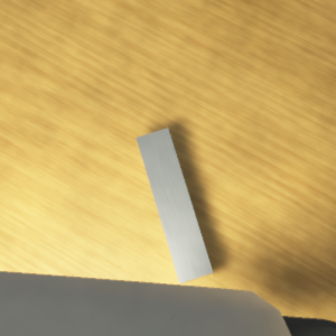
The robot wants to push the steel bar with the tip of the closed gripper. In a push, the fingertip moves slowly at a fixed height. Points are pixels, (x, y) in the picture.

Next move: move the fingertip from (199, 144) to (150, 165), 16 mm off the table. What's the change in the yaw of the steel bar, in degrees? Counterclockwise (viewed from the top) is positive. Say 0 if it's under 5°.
25
